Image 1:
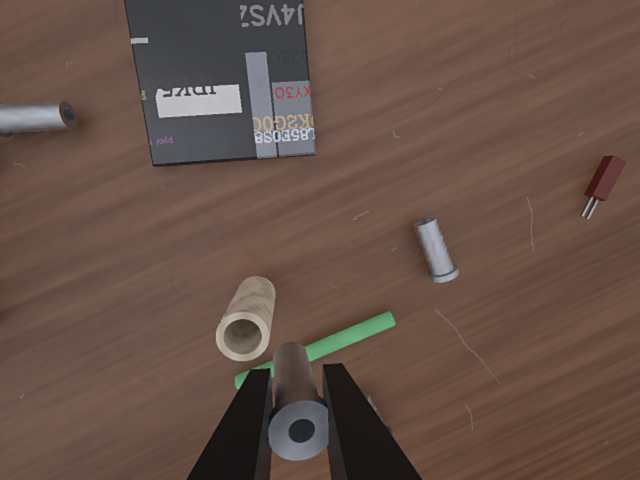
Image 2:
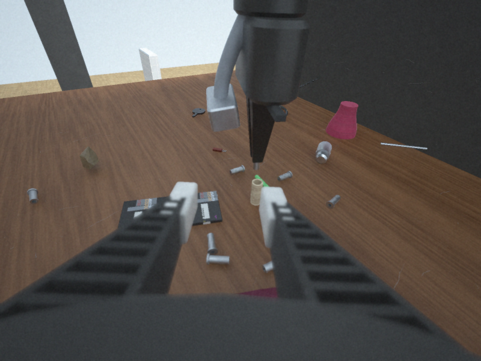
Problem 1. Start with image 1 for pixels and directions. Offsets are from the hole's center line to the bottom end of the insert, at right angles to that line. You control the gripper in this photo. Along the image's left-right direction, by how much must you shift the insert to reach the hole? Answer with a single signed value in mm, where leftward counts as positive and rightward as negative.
+11.9 mm
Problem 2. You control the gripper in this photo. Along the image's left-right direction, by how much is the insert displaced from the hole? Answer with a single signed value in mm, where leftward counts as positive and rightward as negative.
-11.9 mm
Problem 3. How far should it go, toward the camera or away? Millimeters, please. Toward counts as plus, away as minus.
-2.5 mm
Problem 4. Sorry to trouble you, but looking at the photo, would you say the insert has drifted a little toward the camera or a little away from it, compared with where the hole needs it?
toward
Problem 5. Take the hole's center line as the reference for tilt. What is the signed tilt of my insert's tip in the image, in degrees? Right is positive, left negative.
-5°
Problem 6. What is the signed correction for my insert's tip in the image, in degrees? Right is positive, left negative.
5°
